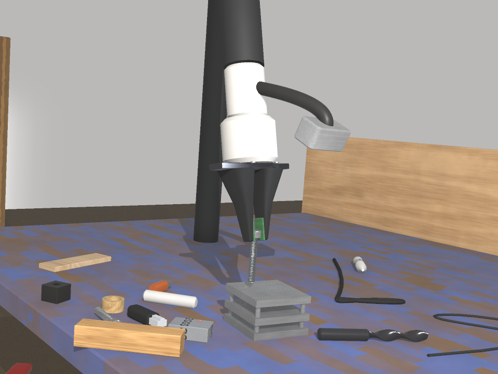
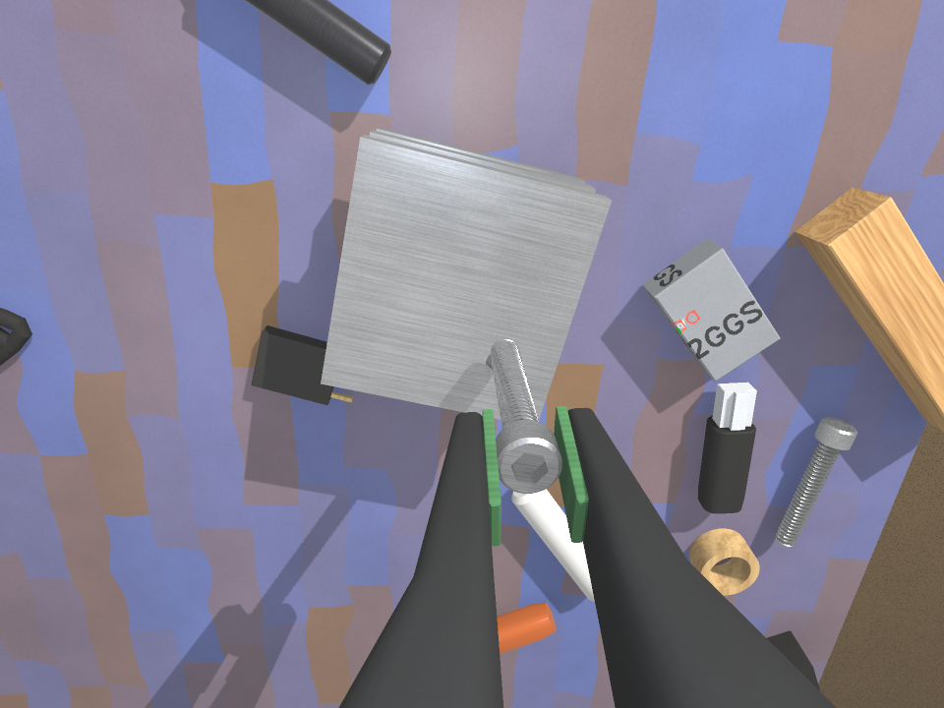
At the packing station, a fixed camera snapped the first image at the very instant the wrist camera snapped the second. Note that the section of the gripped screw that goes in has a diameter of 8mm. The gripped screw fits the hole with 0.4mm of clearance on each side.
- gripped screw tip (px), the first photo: [251, 281]
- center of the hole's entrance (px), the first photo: [246, 286]
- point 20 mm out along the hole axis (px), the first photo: [247, 268]
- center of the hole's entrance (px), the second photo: [501, 364]
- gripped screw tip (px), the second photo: [504, 351]
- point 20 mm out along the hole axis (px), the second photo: [506, 397]
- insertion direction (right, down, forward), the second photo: [-0.03, -0.41, 0.91]
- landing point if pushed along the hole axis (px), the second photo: [502, 341]
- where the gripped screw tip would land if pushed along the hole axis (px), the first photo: [250, 287]

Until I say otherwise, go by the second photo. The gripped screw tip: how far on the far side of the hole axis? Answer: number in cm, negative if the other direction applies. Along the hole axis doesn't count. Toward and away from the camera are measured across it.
-0.67

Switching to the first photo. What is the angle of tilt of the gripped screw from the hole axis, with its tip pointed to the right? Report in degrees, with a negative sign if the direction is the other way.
-0.4
